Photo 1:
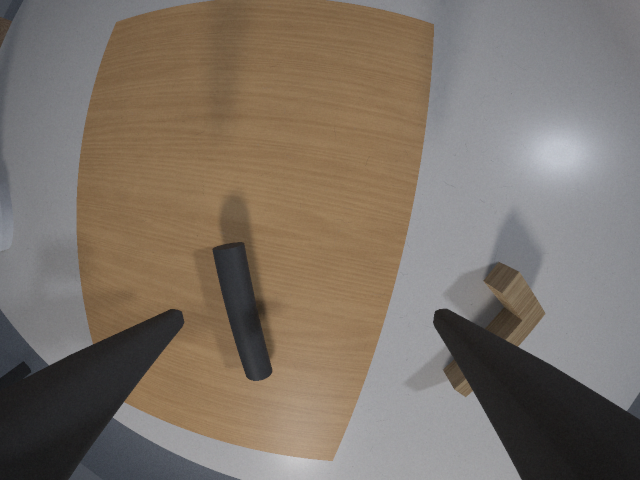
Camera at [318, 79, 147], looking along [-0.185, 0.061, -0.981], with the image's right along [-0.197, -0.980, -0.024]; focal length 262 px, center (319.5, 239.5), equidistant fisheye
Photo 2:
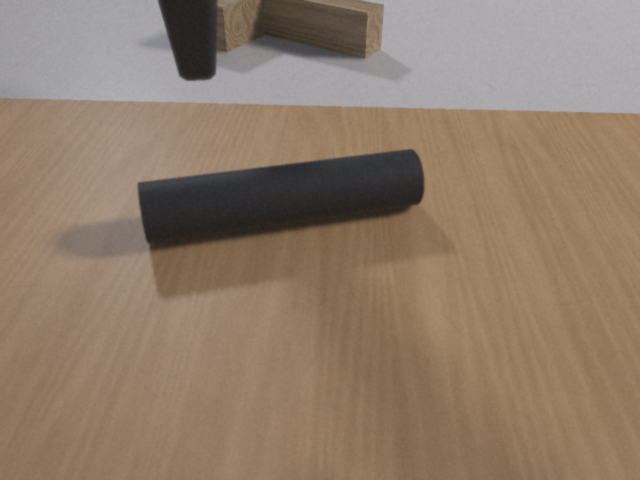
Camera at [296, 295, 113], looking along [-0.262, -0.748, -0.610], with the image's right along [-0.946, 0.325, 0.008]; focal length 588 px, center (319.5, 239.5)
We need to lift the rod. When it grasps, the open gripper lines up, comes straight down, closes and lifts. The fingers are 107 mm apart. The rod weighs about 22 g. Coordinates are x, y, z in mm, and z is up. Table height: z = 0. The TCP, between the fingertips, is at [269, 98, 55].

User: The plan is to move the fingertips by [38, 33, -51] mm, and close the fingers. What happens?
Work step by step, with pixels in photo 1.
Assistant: Open fingertips: [164, 229] and [335, 223]
Their height above the table: 4 mm
Way in: clear.
Between the pads: nothing. They close 5 mm to the side of it.
Answer: The fingers miss it, and close on air.
